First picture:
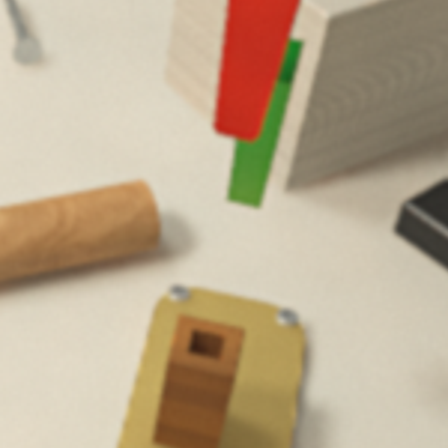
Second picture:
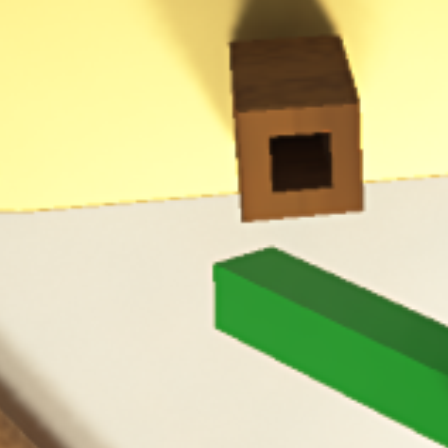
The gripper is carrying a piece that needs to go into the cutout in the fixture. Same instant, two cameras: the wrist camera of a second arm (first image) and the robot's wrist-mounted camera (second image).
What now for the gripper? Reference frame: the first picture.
Tilt the piece's back end 33° further from the camera, pivoting on its tip. Turn it 2° anticlockwise, as seen from its back end. Shift the piece 1.2 mm to the left and 8.4 mm nearer to the camera. Then guide it straight in.

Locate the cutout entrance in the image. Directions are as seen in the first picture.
[206, 344]

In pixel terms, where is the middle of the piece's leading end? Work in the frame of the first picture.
[247, 189]

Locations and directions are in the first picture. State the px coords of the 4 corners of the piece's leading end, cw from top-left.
[234, 169], [269, 177], [260, 210], [225, 201]

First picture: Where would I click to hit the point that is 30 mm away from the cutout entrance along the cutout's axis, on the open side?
[227, 250]

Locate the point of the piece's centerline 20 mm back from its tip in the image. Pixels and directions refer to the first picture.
[253, 160]

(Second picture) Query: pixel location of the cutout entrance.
[301, 162]

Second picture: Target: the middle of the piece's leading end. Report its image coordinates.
[241, 285]

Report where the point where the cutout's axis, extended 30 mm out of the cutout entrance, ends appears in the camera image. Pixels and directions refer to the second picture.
[317, 251]

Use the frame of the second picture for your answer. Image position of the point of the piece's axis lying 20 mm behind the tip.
[360, 343]

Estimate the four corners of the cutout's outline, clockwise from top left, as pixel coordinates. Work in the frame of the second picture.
[269, 136], [330, 132], [332, 187], [272, 192]

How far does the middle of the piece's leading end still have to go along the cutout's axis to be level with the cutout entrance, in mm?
40.3 mm

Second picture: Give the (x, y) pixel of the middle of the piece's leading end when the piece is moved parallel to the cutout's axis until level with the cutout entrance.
[231, 159]

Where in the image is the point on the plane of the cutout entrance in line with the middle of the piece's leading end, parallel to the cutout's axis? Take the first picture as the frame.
[218, 318]
